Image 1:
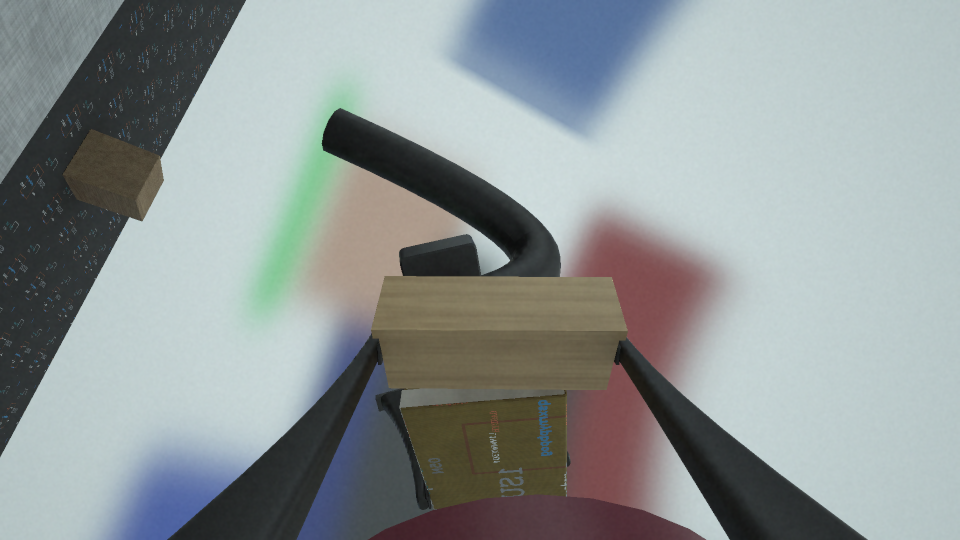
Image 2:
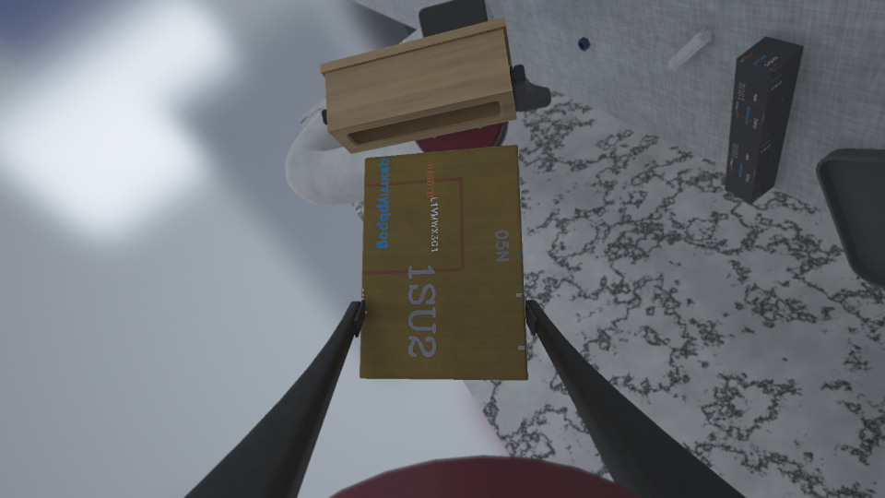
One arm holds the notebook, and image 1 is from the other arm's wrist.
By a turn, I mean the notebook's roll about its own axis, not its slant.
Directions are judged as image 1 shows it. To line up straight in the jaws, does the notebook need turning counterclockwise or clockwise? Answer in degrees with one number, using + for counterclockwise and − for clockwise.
13

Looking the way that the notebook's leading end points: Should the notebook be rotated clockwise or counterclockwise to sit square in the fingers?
clockwise

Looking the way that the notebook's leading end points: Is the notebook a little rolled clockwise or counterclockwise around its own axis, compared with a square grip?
counterclockwise

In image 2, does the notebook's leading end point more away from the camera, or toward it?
away
